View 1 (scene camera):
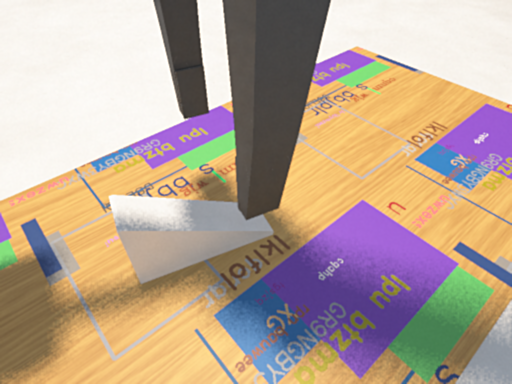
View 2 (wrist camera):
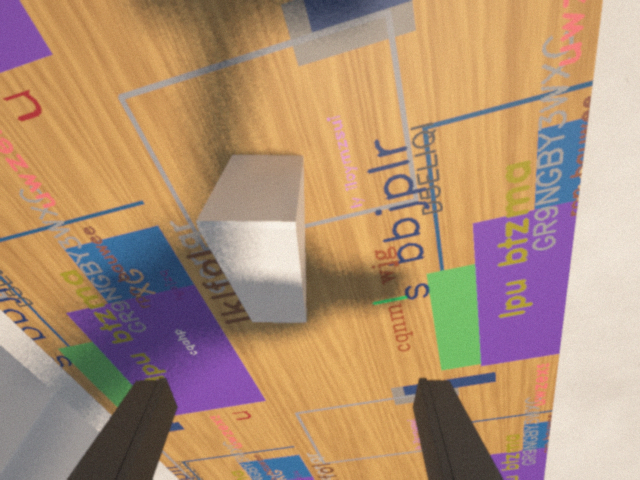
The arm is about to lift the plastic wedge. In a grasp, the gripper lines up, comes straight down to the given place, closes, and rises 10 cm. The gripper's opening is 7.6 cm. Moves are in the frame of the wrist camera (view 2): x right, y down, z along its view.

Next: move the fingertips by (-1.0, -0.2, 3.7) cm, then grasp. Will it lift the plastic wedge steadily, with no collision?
No.

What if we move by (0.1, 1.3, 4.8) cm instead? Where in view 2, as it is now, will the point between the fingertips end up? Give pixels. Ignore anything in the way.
(304, 376)

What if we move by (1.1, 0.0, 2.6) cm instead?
(327, 364)

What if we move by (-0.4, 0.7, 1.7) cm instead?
(285, 392)

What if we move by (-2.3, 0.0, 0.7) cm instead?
(226, 383)

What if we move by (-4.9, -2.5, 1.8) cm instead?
(160, 302)

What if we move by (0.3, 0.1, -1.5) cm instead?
(299, 418)
